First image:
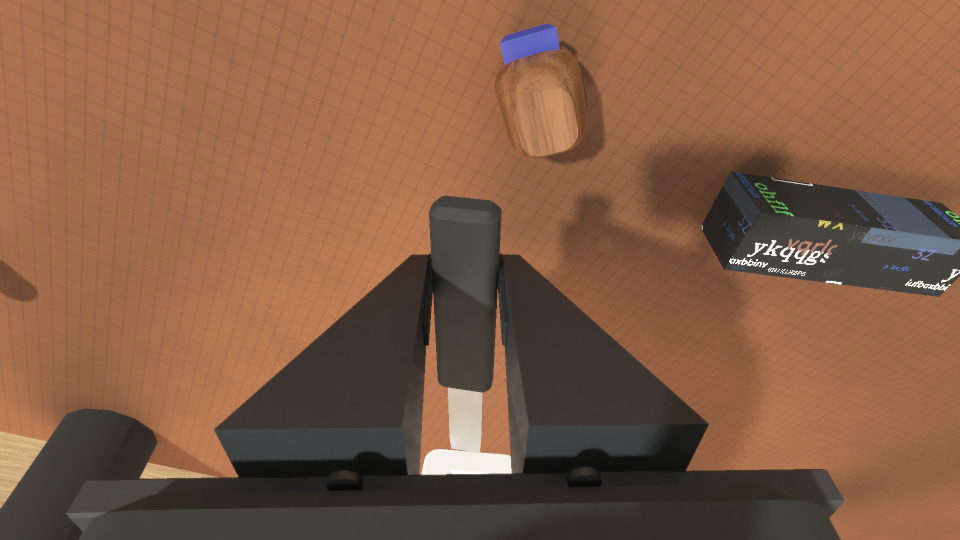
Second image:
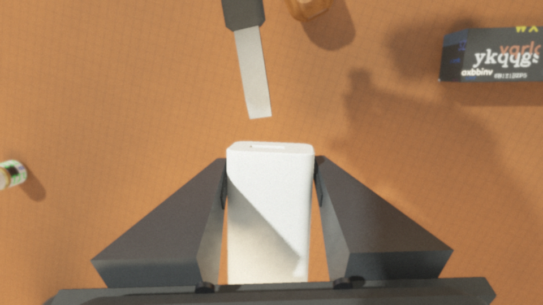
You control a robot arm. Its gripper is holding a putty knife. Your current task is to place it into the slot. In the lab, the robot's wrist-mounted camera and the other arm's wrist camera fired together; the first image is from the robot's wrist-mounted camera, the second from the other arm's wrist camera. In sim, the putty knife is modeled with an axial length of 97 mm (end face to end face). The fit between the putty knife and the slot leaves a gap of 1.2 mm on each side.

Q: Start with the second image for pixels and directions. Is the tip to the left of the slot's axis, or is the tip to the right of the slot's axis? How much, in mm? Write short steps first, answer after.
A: Tip at (260, 117), slot at (267, 146)
Gap along the axis ≈ 11.9 mm
Pushed straight in, it lands at (260, 145)
Its miss has a component of 6.8 px to the left
Scale that way ≈ 2.35 px/mm
Offset = 6.8 / 2.35 = 2.9 mm
Answer: left, 2.9 mm
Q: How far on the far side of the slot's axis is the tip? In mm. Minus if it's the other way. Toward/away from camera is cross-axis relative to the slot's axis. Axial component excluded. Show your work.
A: The second image: tip at (260, 117), slot at (267, 146)
The first image: tip at (465, 450), slot at (468, 477)
Let g be the gap along the axis, d the offset away from the second image's camera, and s the offset to the right in the second image
s ≈ -2.9 mm
In the second image it looks 12.4 mm out along the axis: 0.98 g + 0.2 d = 12.4
In the first image it looks 7.8 mm out along the axis: 0.51 g + 0.78 d + 0.36 s = 7.8
Solving: g = 11.9 mm, d = 3.5 mm
Answer: +3.5
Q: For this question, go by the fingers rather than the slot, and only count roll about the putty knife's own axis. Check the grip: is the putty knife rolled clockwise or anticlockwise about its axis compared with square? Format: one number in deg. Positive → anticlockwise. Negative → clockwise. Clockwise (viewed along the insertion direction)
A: -11
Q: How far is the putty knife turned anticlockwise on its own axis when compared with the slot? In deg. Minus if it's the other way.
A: -11
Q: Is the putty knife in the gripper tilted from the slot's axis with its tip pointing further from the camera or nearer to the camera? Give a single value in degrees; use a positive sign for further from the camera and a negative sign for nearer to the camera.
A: -1
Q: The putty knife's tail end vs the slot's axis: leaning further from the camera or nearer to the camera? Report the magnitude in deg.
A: further, 1°
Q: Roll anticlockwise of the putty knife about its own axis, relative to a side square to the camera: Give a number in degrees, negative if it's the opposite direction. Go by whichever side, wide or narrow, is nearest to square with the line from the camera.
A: -20
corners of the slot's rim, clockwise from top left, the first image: (450, 471), (486, 474), (487, 484), (450, 481)
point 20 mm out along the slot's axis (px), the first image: (479, 445)
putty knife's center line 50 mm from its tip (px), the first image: (465, 349)
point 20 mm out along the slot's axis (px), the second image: (268, 98)
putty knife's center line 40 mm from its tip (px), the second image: (244, 17)
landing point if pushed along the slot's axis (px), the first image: (459, 468)
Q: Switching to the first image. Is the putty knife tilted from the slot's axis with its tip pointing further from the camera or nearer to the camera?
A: further
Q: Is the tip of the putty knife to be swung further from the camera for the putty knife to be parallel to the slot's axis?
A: no
